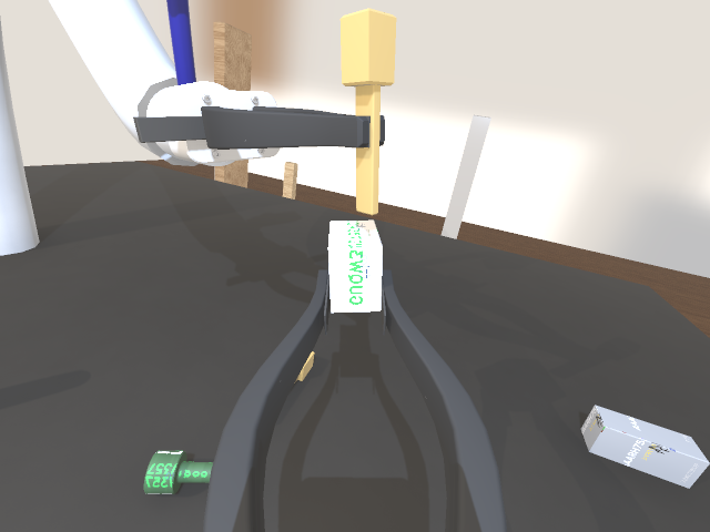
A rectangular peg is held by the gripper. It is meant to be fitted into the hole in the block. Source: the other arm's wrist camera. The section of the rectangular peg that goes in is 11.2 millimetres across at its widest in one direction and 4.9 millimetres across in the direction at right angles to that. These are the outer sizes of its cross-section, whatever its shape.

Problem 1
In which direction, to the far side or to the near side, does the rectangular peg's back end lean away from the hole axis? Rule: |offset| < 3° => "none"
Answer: none

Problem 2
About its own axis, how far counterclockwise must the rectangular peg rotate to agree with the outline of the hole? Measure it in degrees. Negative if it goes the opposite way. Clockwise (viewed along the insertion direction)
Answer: -42

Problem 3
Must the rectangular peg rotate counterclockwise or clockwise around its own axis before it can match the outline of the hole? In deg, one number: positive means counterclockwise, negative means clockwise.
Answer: -42

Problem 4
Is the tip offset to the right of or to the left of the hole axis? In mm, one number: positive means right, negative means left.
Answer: 1.2

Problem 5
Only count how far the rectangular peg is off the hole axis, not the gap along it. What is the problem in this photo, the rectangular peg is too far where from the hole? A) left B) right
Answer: B

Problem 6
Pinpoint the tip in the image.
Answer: [367, 212]

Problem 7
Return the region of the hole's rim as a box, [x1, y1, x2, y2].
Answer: [358, 229, 370, 236]

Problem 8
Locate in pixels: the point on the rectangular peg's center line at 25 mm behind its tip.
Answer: [367, 159]

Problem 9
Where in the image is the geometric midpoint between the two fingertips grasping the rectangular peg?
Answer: [374, 131]

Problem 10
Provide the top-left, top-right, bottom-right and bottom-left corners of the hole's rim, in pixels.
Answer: [358, 229], [369, 229], [370, 236], [360, 236]

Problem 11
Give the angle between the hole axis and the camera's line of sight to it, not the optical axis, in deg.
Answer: 71°

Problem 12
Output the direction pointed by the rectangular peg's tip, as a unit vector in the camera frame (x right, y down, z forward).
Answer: [0.01, 0.91, 0.41]

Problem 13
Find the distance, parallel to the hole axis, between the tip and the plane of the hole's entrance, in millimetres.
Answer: 10.8 mm
